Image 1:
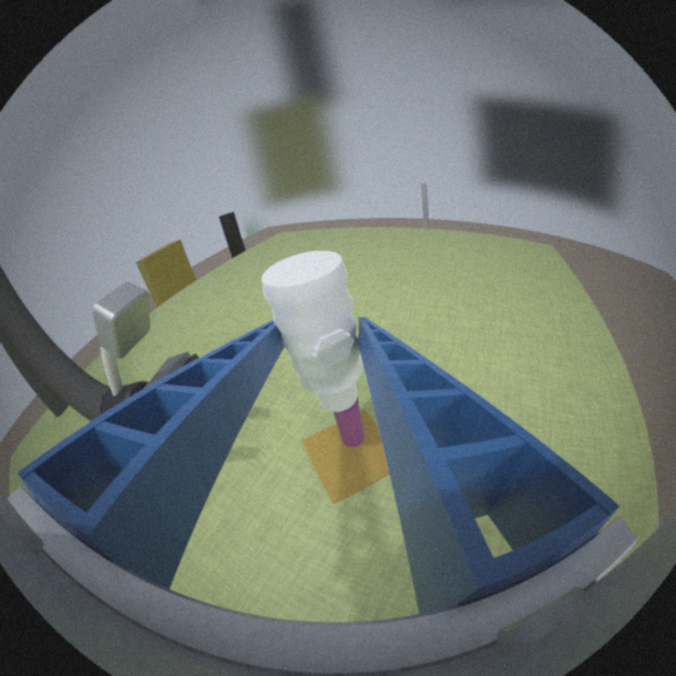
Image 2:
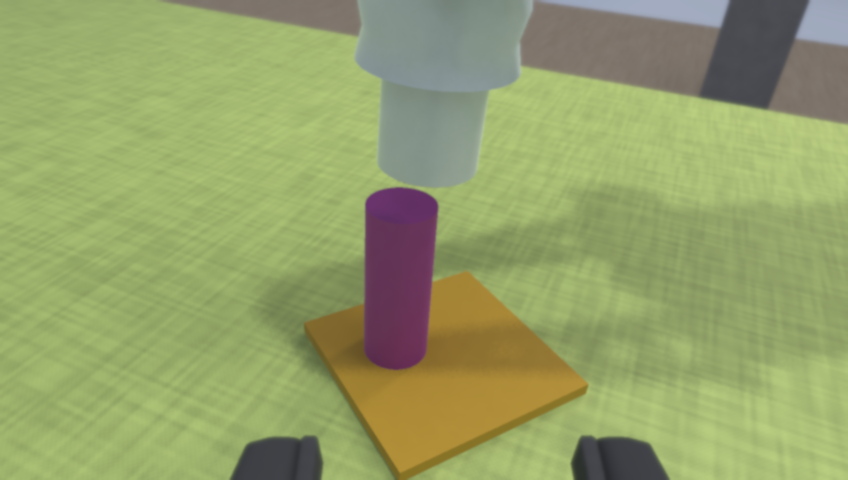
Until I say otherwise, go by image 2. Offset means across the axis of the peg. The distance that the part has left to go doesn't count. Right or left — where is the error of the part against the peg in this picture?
Right
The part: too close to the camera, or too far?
Too close
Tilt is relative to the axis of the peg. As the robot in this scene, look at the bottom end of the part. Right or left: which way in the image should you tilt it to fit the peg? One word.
right
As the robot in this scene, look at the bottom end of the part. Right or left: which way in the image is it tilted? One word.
left
